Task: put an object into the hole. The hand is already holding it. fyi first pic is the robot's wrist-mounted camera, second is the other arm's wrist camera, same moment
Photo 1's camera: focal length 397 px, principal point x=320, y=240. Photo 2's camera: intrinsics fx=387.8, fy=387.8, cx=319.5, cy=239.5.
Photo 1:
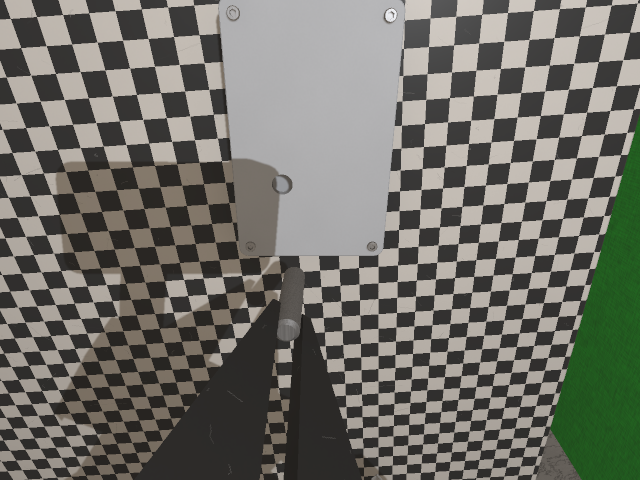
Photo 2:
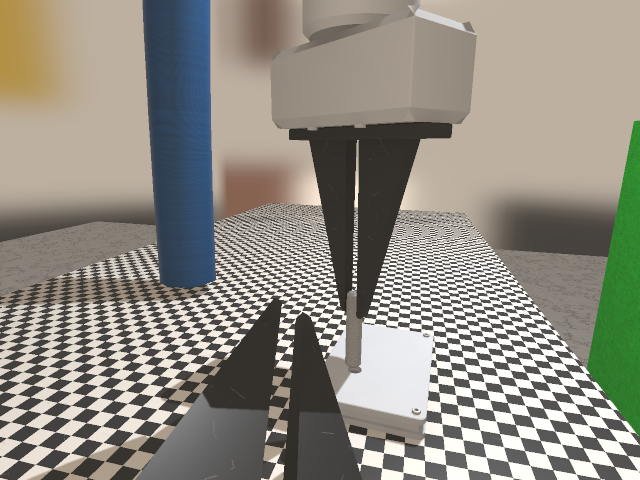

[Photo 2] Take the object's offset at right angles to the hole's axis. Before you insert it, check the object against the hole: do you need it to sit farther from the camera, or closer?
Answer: Farther
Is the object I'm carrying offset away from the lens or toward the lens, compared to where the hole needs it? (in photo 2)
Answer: It's offset toward the lens.
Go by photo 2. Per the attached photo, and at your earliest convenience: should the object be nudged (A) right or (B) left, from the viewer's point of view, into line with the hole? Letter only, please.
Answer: A
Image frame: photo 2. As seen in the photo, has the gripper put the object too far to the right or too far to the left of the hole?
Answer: It has put it too far to the left.
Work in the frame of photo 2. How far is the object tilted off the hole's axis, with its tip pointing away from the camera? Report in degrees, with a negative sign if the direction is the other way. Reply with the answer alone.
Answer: -5.2
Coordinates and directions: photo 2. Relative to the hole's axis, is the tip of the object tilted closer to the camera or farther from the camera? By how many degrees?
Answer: 5.2° closer
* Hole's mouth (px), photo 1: x=282, y=184
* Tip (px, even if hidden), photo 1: x=294, y=274
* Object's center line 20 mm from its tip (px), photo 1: x=291, y=298
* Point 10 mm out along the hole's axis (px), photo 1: x=280, y=192
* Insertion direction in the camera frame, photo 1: [-0.02, -0.44, 0.90]
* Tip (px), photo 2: x=352, y=365
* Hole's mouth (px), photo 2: x=354, y=369
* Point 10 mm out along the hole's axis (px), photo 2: x=355, y=355
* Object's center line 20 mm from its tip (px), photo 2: x=353, y=330
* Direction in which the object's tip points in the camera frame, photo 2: [-0.02, 0.99, 0.13]
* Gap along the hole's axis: 22 mm
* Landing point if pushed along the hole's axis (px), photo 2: x=351, y=400
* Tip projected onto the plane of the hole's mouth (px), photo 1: x=296, y=250
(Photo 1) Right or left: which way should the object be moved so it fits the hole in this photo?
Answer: left
